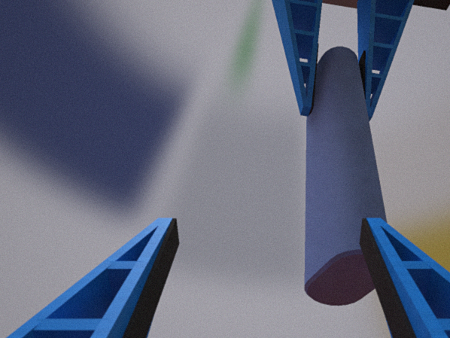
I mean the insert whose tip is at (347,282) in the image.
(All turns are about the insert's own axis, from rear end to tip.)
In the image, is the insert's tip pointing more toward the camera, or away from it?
toward
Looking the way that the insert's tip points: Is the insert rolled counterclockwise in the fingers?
yes
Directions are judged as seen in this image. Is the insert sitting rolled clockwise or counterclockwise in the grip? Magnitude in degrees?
clockwise, 17.2 deg
